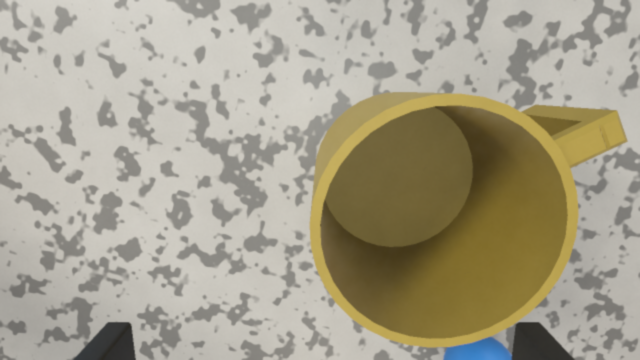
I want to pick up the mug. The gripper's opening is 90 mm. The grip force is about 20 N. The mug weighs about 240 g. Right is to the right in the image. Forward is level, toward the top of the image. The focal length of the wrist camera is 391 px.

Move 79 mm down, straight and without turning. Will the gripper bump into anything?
No.
